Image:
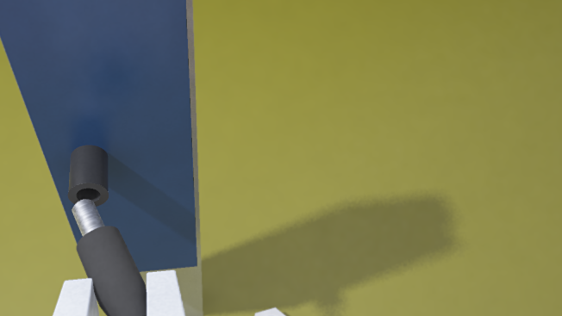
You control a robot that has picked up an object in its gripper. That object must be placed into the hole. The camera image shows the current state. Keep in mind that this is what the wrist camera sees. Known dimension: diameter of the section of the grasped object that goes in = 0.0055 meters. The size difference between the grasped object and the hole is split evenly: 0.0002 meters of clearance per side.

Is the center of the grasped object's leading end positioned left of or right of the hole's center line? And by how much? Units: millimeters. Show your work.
Tip at [82, 204], hole at [88, 195]
Gap along the axis ≈ 2.3 mm
Pushed straight in, it lands at [82, 197]
Its miss has a component of 6.0 px left
Scale that way ≈ 4.19 px/mm
Offset = 6.0 / 4.19 = 1.4 mm
=> Left, 1.4 mm
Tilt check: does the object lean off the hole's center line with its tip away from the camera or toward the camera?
Away
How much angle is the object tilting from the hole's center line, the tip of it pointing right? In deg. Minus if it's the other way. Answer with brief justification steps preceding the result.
Tip at [82, 204]
20 mm back along its center line: [113, 274]
If it were straight, that would be at [79, 282]
The difference has a component of 33.7 px right
At about 4.72 px/mm, that's 33.7 / 4.72 = 7.1 mm
Its rear end leans asin(7.1 / 20) = 21° that way, so its tip points left
=> -21
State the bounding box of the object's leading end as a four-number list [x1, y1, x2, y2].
[74, 199, 89, 210]
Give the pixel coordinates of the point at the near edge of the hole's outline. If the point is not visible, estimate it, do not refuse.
[88, 188]
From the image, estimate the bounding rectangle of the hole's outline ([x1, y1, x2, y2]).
[76, 188, 100, 202]
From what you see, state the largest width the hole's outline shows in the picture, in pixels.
24 px
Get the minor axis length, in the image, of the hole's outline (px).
14 px
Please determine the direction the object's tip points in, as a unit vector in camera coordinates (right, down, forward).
[-0.41, -0.66, 0.62]
